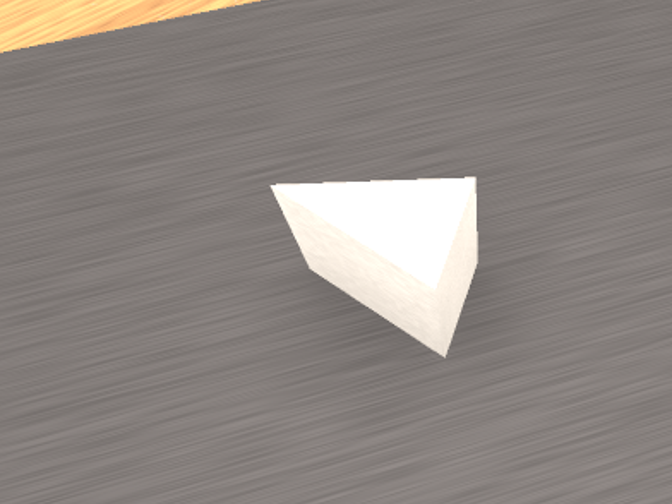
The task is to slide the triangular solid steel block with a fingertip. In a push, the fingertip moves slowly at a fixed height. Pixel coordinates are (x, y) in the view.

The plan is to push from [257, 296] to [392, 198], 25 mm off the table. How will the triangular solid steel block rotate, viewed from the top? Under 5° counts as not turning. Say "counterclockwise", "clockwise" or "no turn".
clockwise
